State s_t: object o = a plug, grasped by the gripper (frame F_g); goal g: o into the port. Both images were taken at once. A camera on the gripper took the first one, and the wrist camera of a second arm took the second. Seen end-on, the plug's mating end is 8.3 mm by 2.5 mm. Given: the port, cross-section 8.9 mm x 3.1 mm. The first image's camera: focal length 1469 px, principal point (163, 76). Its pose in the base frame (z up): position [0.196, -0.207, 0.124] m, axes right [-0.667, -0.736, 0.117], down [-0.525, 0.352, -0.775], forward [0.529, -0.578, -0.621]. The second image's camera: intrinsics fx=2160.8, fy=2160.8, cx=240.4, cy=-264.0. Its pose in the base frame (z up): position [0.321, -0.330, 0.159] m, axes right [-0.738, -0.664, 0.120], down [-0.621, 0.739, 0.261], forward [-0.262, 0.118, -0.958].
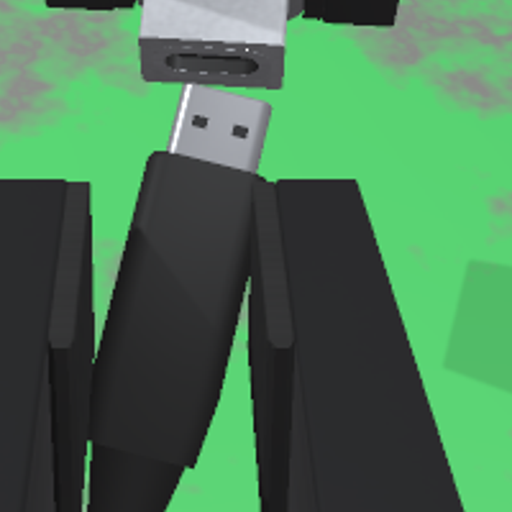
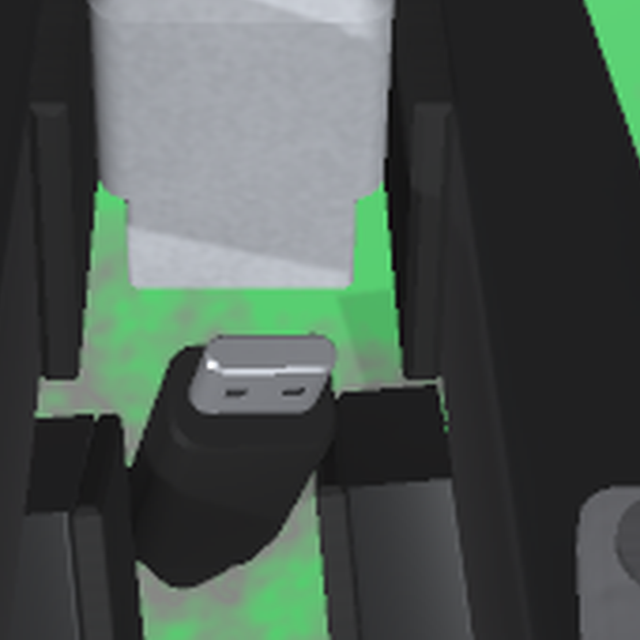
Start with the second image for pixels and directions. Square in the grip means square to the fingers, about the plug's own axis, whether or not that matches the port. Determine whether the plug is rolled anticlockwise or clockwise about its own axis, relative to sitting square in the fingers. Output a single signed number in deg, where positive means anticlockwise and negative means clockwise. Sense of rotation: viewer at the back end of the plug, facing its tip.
-1
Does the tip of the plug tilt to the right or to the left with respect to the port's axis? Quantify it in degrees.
10° right
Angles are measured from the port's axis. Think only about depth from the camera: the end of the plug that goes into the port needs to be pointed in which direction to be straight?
Away from the camera
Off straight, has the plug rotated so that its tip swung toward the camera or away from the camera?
Toward the camera
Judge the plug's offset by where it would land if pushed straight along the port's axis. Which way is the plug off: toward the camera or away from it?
Toward the camera, 4.0 mm.
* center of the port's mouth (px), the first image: (211, 63)
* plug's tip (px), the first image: (228, 94)
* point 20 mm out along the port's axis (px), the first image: (193, 256)
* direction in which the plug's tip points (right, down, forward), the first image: [0.24, -0.94, 0.24]
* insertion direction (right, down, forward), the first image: [0.09, -0.84, 0.53]
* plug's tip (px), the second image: (272, 352)
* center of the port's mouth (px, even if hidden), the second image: (240, 237)
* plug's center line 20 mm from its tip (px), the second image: (220, 465)
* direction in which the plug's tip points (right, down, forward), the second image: [0.17, -0.61, -0.78]
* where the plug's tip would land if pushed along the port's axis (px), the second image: (273, 289)
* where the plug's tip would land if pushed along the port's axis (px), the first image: (232, 41)
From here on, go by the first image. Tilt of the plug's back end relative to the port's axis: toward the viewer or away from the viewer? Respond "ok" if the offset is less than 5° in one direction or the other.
away
